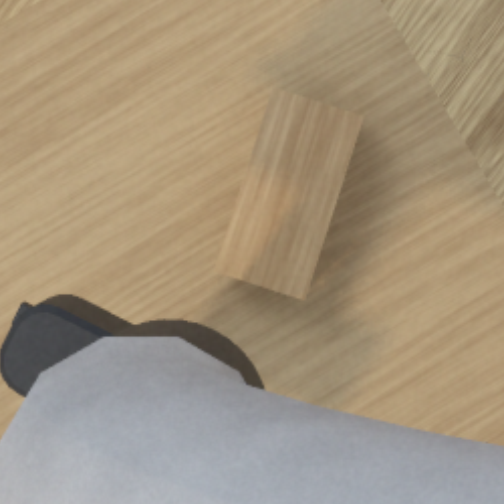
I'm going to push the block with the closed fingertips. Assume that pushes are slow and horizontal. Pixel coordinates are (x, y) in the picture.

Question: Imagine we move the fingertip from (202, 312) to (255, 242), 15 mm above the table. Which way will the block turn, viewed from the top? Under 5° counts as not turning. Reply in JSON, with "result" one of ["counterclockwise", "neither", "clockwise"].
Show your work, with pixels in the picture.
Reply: In the picture, it goes mostly up.
The center of mass is at (289, 192).
The push's line passes through the center of mass.
Pushing up, through the center of mass, slides it with almost no turn.
Answer: {"result": "neither"}
